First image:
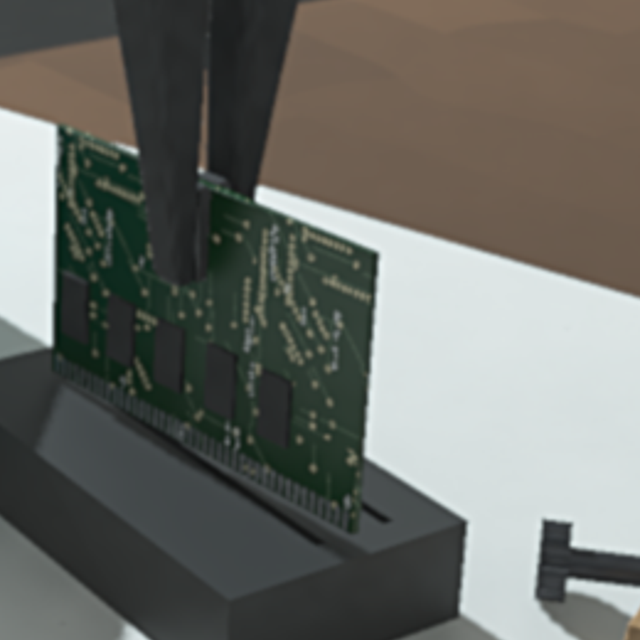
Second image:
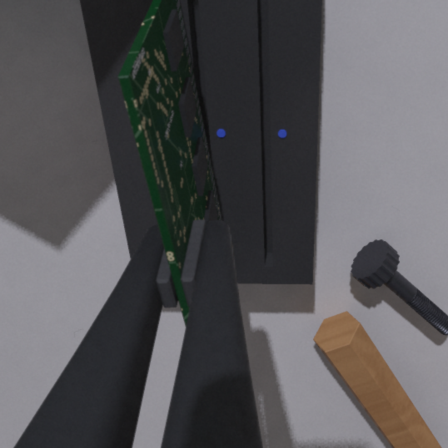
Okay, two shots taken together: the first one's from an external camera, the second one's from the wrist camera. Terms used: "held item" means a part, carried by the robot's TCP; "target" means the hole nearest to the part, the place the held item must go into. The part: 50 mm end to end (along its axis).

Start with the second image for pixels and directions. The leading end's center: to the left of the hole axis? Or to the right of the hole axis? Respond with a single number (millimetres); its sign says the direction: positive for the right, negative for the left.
1.2
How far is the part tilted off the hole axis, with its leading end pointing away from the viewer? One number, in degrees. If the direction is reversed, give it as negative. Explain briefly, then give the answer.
Leading end at [205, 152]
50 mm back along its center line: [180, 293]
If it were straight, that would be at [175, 297]
The difference has a component of 4.2 px toward the viewer
At about 3.96 px/mm, that's 4.2 / 3.96 = 1.1 mm
Its rear end leans asin(1.1 / 50) = 1° that way, so its leading end points away from the viewer
Answer: 1
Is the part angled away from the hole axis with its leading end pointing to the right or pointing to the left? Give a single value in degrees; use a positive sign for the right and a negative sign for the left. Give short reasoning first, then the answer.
Leading end at [205, 152]
50 mm back along its center line: [180, 293]
If it were straight, that would be at [175, 297]
The difference has a component of 4.3 px to the right
At about 5.6 px/mm, that's 4.3 / 5.6 = 0.8 mm
Its rear end leans asin(0.8 / 50) = 1° that way, so its leading end points to the left
Answer: -1
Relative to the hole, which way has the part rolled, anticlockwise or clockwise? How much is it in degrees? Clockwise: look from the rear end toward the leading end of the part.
anticlockwise, 5 deg
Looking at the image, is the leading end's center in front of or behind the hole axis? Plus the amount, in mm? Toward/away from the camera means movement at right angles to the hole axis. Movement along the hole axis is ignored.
behind, 4.1 mm
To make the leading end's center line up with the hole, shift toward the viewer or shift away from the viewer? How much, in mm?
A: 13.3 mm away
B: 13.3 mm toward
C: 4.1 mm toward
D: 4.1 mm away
C
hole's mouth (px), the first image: [178, 446]
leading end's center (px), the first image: [193, 446]
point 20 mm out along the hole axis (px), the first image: [182, 345]
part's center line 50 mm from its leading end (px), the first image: [204, 182]
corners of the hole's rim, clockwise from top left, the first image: [56, 366], [66, 363], [321, 539], [310, 542]
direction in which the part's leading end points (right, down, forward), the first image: [-0.04, 0.94, 0.35]
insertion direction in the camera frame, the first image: [-0.03, 0.93, 0.37]
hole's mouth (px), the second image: [204, 132]
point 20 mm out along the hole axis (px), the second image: [194, 179]
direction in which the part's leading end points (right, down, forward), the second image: [-0.01, -0.62, 0.79]
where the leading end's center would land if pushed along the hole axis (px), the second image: [206, 148]
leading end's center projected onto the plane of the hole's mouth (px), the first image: [192, 455]
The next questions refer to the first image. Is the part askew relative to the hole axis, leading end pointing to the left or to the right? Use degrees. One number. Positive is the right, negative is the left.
0
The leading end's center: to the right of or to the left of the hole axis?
right
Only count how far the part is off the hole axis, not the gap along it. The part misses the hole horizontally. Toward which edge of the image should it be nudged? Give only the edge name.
left
